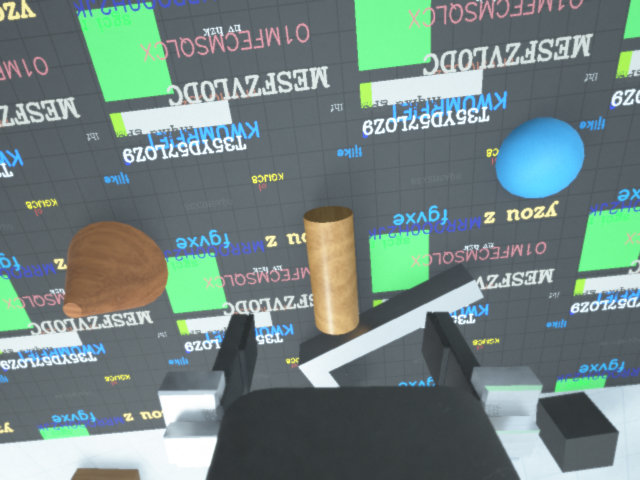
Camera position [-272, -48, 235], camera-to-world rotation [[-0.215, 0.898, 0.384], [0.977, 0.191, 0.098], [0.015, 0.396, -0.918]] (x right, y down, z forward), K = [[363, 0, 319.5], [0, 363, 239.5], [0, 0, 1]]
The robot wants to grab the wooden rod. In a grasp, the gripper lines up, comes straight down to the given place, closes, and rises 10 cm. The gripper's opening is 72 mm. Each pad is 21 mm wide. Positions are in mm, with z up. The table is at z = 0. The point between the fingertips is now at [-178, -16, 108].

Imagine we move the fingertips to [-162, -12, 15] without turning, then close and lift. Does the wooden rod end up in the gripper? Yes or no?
Yes

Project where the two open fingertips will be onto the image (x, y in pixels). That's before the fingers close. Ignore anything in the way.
[279, 267] and [384, 266]

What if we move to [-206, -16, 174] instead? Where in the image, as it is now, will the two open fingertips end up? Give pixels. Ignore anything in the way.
[232, 415] and [540, 410]

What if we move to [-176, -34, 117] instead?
[208, 344] and [386, 341]

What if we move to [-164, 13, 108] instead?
[315, 370] and [473, 367]

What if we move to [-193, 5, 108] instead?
[311, 313] and [482, 310]
